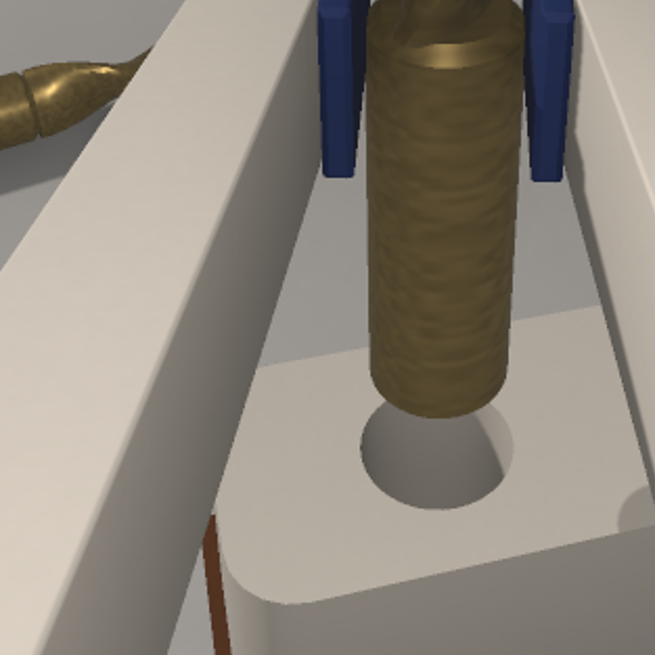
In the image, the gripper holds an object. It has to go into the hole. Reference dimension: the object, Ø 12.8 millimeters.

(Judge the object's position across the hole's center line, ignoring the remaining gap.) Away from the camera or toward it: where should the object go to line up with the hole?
Away from it

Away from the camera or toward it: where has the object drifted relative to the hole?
Toward it

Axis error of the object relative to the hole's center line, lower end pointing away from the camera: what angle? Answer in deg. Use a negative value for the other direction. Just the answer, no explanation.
0

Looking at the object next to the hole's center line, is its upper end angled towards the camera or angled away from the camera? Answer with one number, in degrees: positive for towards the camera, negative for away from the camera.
0
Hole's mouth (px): [437, 444]
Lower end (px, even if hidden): [438, 373]
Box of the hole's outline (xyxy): [360, 385, 513, 509]
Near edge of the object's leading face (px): [437, 417]
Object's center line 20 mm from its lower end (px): [441, 208]
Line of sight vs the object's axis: 43°
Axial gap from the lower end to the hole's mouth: 14.1 mm
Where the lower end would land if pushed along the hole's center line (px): [436, 475]
